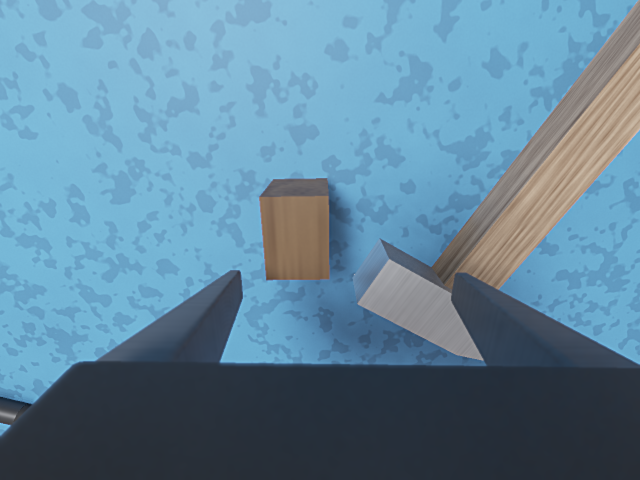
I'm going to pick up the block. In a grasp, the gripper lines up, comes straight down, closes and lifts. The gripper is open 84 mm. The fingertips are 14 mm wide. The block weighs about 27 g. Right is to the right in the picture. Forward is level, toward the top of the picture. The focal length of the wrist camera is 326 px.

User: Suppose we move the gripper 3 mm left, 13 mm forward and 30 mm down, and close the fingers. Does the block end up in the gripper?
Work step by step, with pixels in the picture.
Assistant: Open fingertips: (248, 229) and (427, 230)
Their height above the table: 27 mm
Way in: clear.
The fingers overlap it by 14 mm from their tips.
Width at the pads: 27 mm
Once gripped, the pads press on it head-on.
Weight: about 27 g
Center of mass: (299, 225), 1 mm horizontally from the middle of where it's gripped
The pads can hold that.
Answer: Yes.
